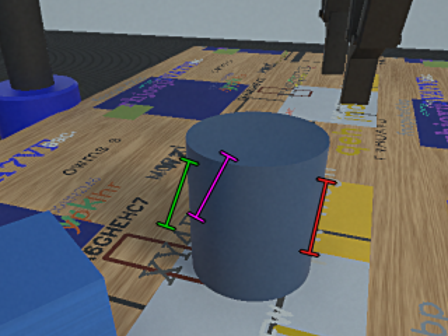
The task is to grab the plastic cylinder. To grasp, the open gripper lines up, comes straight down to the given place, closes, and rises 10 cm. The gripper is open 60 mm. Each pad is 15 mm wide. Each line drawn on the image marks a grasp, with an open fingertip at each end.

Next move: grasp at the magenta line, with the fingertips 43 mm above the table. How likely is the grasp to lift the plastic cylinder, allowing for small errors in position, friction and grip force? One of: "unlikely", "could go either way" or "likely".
likely
